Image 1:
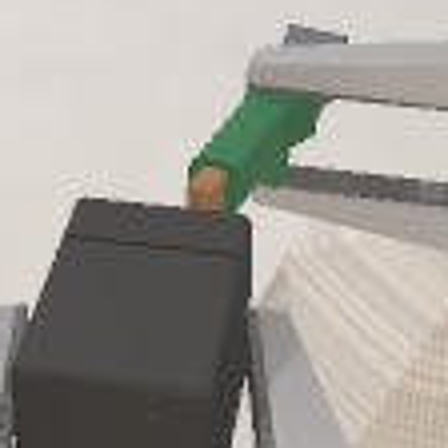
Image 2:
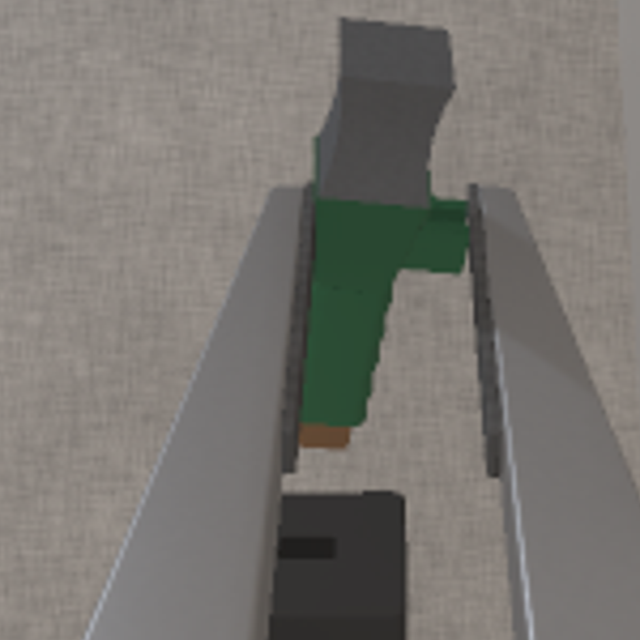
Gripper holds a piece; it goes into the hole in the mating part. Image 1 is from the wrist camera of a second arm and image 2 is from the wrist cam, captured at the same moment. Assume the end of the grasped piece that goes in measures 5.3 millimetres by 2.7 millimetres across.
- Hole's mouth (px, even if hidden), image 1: (165,280)
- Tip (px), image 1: (196,209)
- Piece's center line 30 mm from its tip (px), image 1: (279,104)
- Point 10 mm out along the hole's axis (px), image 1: (183,218)
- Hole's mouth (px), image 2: (307,547)
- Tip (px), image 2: (319,437)
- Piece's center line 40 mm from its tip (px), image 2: (385,107)
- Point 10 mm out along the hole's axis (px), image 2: (304,465)
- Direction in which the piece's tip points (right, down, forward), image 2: [-0.14, 0.84, 0.53]
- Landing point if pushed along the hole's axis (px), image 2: (324,552)
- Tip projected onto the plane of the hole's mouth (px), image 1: (172,294)

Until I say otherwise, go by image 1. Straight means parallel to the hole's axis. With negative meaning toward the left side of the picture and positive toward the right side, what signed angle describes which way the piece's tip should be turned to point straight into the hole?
+12°

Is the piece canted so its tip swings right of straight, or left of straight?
Left

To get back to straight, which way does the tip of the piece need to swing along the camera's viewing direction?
Away from the camera

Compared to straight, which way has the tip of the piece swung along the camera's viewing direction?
Toward the camera

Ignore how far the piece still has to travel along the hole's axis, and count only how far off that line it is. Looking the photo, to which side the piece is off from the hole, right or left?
Right

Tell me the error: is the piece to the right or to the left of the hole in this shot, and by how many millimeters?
To the right, 1.1 millimeters
